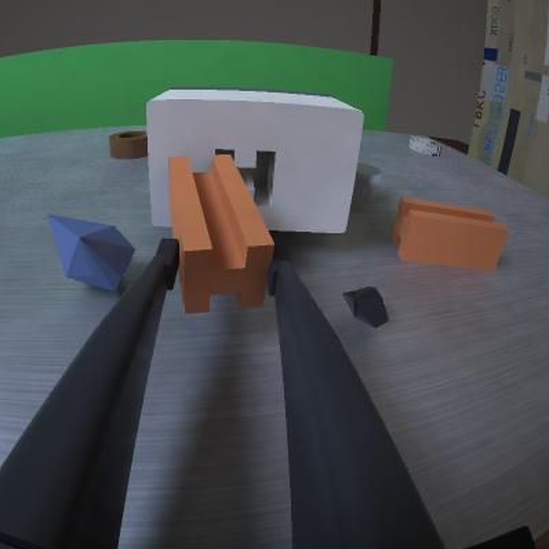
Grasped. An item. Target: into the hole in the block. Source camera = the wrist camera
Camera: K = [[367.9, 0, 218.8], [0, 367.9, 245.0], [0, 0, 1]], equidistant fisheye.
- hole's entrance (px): (244, 178)
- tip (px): (198, 182)
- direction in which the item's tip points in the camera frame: [-0.18, -0.62, 0.77]
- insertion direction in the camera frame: [0.04, -0.49, 0.87]
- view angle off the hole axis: 19°
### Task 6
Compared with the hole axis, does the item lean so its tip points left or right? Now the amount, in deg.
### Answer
13° left
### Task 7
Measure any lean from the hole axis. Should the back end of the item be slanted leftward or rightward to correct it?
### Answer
It should be slanted leftward.
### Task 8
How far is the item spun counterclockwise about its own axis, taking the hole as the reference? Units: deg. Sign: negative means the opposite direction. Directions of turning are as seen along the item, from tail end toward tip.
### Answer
-1
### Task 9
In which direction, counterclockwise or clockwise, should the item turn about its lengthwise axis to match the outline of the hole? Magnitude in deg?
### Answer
1° counterclockwise
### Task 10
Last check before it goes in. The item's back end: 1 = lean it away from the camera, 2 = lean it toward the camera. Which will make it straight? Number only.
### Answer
2
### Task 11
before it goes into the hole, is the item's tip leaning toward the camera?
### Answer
yes
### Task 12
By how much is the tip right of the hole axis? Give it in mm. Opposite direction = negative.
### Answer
-20.1
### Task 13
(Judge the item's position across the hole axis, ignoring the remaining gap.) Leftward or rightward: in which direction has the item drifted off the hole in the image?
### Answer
Leftward
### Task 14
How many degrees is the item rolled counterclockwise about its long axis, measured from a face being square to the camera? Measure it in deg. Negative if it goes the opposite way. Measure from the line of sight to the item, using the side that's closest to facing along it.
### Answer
-15
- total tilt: 16°
